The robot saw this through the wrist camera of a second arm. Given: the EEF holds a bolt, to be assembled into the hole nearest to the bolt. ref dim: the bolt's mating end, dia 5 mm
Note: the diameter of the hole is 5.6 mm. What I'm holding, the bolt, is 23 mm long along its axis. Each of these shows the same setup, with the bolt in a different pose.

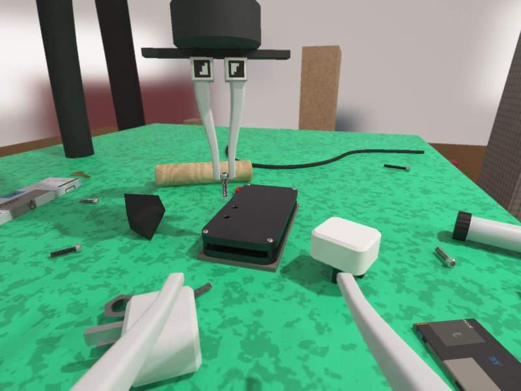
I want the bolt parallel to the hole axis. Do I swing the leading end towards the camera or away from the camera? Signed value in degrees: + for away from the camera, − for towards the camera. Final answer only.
-3.8
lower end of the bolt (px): x=225, y=196

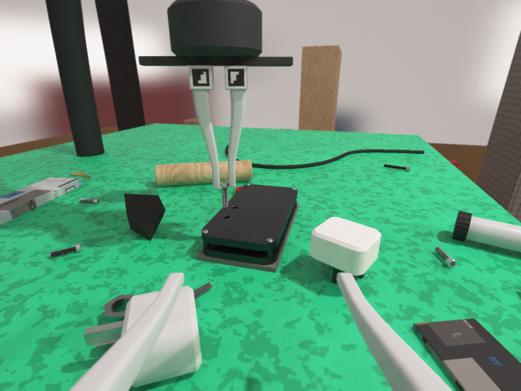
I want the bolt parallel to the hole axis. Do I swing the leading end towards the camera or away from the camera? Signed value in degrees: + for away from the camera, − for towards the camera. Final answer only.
0.0
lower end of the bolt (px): x=225, y=205

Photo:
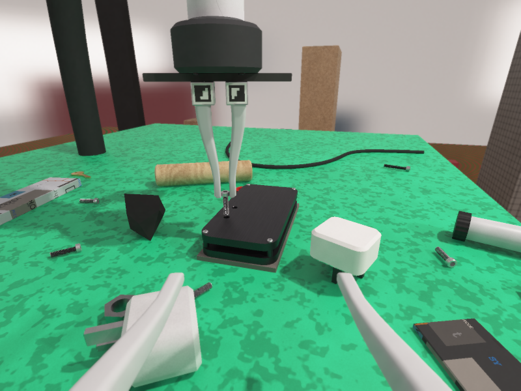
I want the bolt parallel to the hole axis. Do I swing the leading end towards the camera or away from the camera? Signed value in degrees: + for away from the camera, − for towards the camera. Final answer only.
0.0
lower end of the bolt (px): x=226, y=214

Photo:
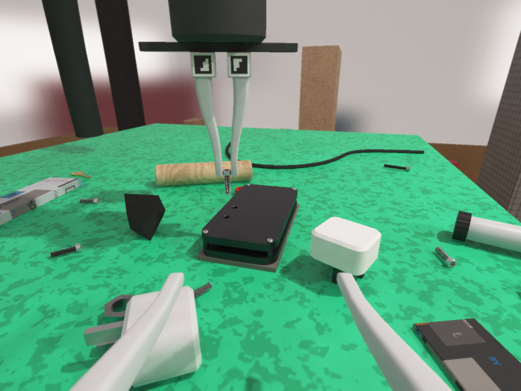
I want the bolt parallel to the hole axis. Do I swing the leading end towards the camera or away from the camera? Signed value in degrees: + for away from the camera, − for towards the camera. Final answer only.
-3.4
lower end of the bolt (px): x=227, y=193

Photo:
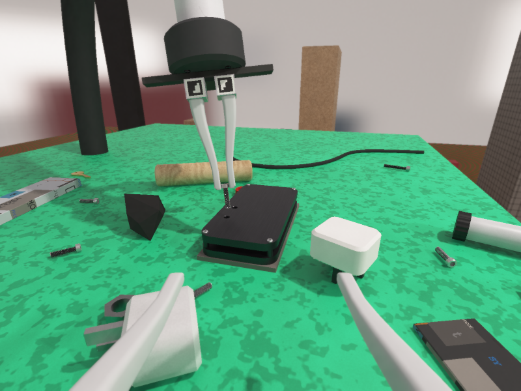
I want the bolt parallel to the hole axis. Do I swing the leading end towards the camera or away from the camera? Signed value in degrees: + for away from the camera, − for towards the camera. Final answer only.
15.1
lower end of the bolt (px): x=228, y=207

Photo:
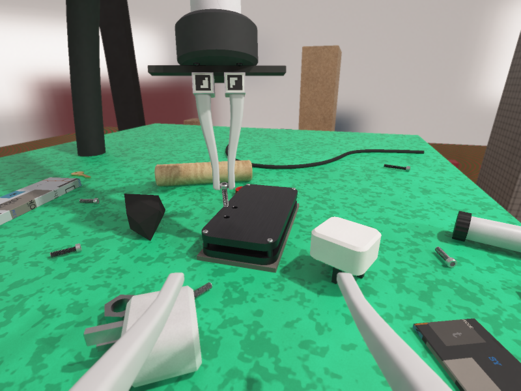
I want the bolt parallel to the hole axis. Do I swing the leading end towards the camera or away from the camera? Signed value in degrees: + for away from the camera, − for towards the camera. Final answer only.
-7.6
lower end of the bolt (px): x=226, y=205

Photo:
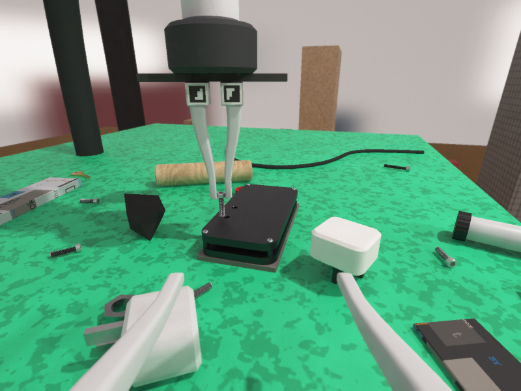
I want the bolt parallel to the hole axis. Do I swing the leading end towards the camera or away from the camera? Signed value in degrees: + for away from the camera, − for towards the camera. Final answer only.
0.0
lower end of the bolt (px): x=222, y=215

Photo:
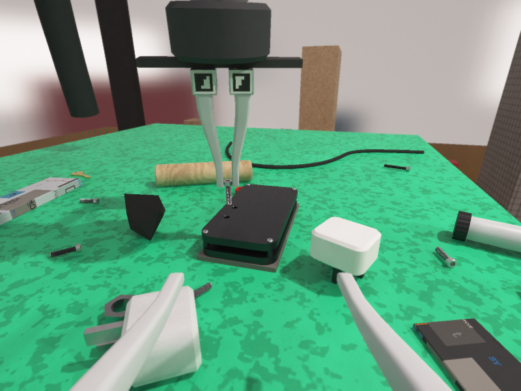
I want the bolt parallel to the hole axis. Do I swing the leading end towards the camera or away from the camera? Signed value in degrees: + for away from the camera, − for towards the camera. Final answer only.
-3.0
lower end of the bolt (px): x=229, y=203
